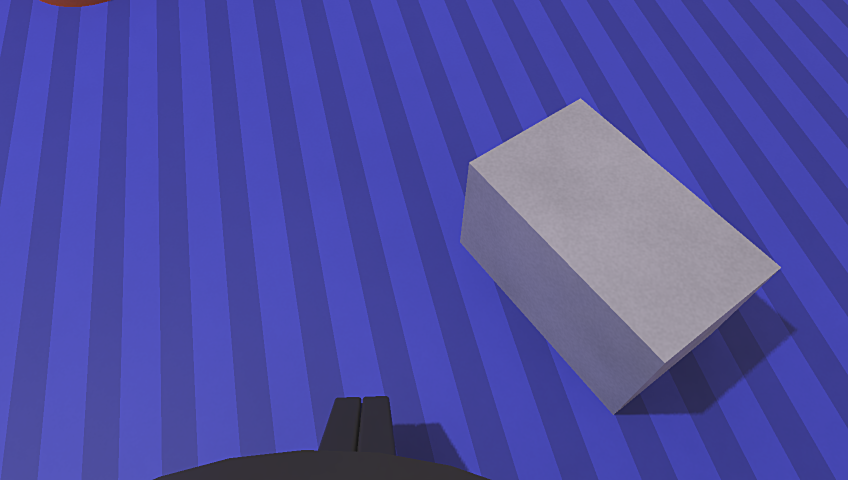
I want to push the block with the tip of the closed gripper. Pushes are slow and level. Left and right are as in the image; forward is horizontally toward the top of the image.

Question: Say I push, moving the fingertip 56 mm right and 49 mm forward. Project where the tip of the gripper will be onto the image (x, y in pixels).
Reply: (599, 227)

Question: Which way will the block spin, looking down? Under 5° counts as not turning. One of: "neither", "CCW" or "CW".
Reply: CW

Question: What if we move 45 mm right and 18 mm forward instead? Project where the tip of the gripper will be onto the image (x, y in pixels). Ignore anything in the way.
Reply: (571, 344)

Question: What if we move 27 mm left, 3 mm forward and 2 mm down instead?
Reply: (238, 412)
